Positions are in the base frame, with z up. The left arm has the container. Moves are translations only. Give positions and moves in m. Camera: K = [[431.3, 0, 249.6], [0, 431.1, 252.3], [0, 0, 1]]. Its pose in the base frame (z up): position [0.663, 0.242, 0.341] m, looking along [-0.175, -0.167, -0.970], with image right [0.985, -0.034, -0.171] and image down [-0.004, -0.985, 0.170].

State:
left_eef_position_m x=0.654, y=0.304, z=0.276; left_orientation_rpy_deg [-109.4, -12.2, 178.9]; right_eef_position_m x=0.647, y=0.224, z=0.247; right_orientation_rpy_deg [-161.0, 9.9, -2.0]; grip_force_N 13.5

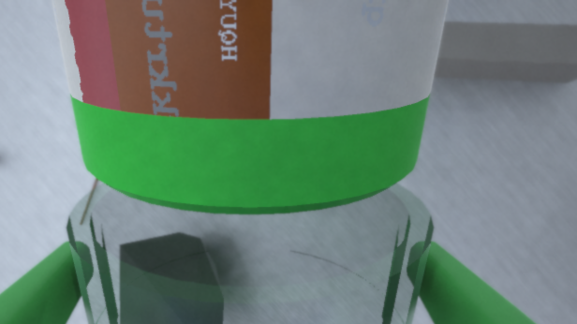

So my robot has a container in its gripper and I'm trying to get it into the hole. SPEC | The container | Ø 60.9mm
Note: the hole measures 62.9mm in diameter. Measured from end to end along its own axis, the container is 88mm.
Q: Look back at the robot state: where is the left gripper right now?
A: x=0.654, y=0.304, z=0.276
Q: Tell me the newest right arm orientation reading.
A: [-161.0, 9.9, -2.0]
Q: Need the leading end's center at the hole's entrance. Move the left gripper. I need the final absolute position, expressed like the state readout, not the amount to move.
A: x=0.653, y=0.295, z=0.273
